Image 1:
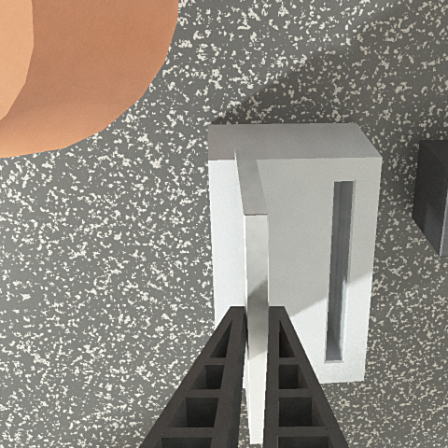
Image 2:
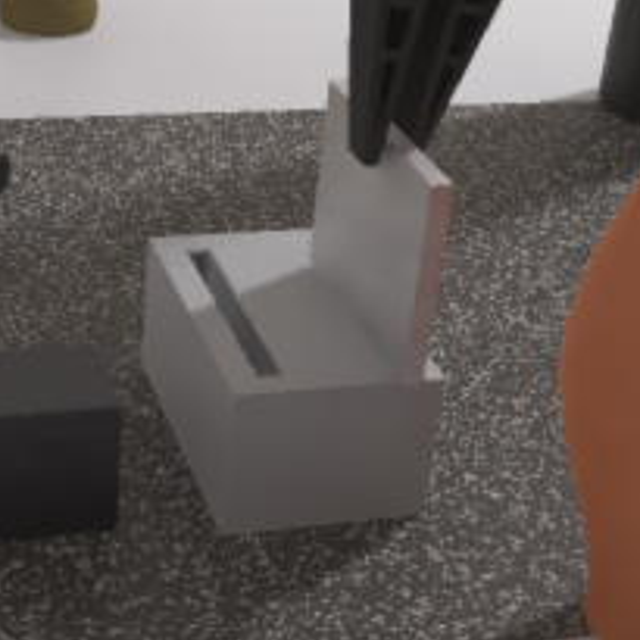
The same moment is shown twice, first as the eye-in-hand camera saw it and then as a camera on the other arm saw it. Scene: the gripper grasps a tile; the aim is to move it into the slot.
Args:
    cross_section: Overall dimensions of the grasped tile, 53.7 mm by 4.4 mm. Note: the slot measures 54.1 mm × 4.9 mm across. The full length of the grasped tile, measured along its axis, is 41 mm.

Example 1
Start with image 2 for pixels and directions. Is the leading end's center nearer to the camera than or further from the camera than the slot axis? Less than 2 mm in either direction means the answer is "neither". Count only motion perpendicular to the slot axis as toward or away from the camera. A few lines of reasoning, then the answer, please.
Image 2: leading end at (362, 318), slot at (232, 308)
Image 1: leading end at (246, 249), slot at (338, 278)
Let g be the gap along the axis, d the offset away from image 2's camera, and s the offset to the right in image 2
s ≈ 26.4 mm
In image 2 it looks 0.1 mm out along the axis: 0.89 g + 0.46 d - 0.02 s = 0.1
In image 1 it looks -19.2 mm across the axis (right is positive): -0.67 d - 0.74 s = -19.2
Solving: g = 1.0 mm, d = -0.5 mm
Final answer: neither
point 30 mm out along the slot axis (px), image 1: (362, 341)
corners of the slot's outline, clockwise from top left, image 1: (334, 182), (353, 181), (342, 361), (325, 362)
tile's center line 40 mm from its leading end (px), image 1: (258, 336)
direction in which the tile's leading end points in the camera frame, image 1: [-0.13, -0.45, 0.88]
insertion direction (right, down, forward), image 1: [-0.13, -0.45, 0.88]
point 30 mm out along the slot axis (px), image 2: (244, 171)
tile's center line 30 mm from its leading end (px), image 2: (380, 182)
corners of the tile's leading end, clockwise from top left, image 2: (308, 260), (328, 259), (423, 385), (401, 387)
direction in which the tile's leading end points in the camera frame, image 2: [-0.09, 0.87, 0.48]
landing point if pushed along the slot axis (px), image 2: (361, 323)
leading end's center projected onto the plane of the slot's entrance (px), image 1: (246, 247)
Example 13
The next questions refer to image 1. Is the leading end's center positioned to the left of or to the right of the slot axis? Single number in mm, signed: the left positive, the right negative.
21.2
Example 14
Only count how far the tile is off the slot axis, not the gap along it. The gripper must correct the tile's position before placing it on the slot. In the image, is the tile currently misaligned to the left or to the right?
To the left
